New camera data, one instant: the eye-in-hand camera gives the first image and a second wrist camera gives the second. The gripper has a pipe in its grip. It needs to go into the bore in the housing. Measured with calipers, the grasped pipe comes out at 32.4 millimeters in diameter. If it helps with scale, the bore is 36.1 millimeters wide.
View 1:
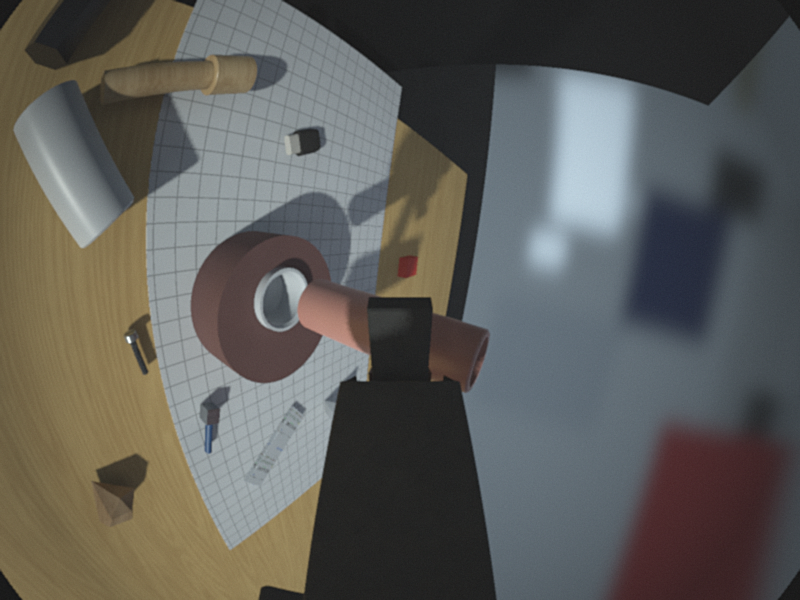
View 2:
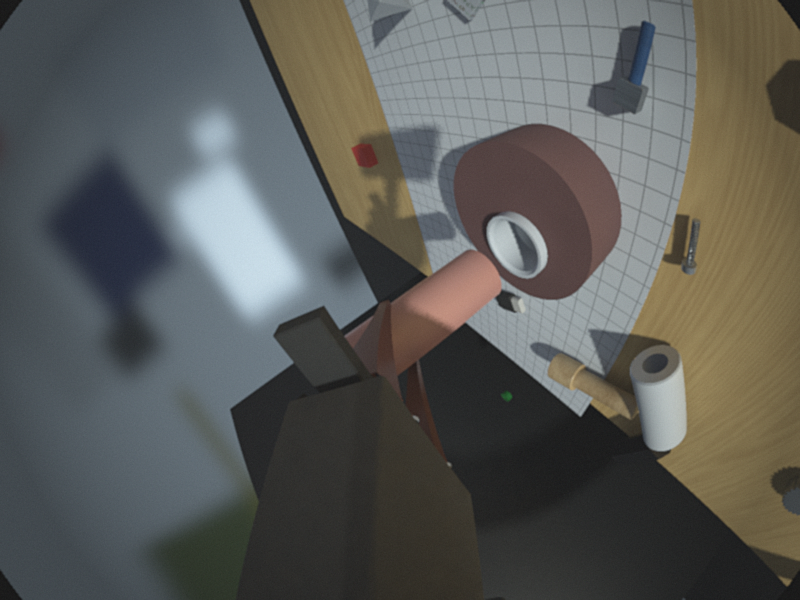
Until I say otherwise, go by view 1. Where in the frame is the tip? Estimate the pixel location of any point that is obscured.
(316, 303)

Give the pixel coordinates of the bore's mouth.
(285, 300)

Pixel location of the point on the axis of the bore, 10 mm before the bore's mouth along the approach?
(295, 303)

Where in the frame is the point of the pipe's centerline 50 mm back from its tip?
(382, 328)

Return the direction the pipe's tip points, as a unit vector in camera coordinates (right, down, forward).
[-0.86, -0.26, 0.44]

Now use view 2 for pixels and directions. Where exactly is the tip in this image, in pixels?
(480, 273)

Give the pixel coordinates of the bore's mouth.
(512, 248)

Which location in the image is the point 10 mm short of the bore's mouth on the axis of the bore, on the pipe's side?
(502, 256)

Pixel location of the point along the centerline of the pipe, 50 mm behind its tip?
(415, 322)

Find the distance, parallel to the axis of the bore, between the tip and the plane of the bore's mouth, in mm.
26.7 mm

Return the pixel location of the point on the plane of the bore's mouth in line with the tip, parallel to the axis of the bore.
(509, 250)

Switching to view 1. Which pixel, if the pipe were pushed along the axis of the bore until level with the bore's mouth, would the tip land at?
(288, 294)

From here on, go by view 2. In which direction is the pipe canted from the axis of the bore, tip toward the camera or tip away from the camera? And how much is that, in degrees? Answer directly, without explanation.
Away, 2°

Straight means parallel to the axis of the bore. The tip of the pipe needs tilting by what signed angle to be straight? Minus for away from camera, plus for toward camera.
+2°

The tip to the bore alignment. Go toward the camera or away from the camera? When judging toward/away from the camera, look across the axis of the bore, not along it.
Toward
